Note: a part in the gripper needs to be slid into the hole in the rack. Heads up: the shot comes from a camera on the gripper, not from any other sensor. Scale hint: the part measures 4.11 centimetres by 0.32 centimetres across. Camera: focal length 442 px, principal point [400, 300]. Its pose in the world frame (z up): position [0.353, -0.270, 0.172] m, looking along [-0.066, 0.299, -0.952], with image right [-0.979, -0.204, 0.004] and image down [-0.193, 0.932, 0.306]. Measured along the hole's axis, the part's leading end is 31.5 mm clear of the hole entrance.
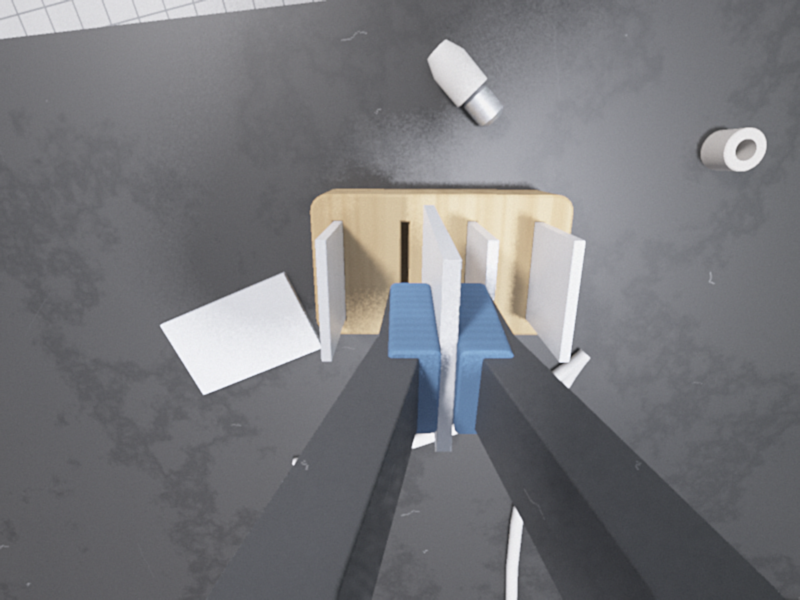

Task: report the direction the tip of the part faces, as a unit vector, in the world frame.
[0.01, -0.04, -1.00]

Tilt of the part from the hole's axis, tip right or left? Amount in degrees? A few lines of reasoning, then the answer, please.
Tip at [427, 267]
50 mm back along its center line: [439, 327]
If it were straight, that would be at [440, 319]
The difference has a component of 0.5 px left
At about 4.39 px/mm, that's 0.5 / 4.39 = 0.1 mm
Its back end leans asin(0.1 / 50) = 0° that way
Answer: 0°

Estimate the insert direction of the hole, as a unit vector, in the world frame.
[0.00, 0.00, -1.00]

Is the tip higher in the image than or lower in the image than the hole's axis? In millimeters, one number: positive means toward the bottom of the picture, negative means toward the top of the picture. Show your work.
Tip at [427, 267], hole at [404, 272]
Gap along the axis ≈ 31.5 mm
Pushed straight in, it lands at [422, 248]
Its miss has a component of 24.0 px toward the top of the picture
Scale that way ≈ 2.41 px/mm
Offset = 24.0 / 2.41 = 10.0 mm
Answer: -10.0

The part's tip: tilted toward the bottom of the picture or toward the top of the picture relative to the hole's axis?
Up

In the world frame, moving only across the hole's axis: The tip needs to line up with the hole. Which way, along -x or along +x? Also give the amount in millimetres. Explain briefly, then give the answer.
Move right ≈ -7.0 mm, along [-0.98, -0.20, 0.00]
Move toward the bottom of the picture ≈ 9.9 mm, along [-0.20, 0.98, 0.00]
x: -7.0 × -0.98 + 9.9 × -0.2 = 4.9 mm
Answer: 4.9 mm +x

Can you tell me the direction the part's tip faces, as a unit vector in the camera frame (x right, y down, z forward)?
[0.00, -0.35, 0.94]

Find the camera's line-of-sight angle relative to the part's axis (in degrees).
16
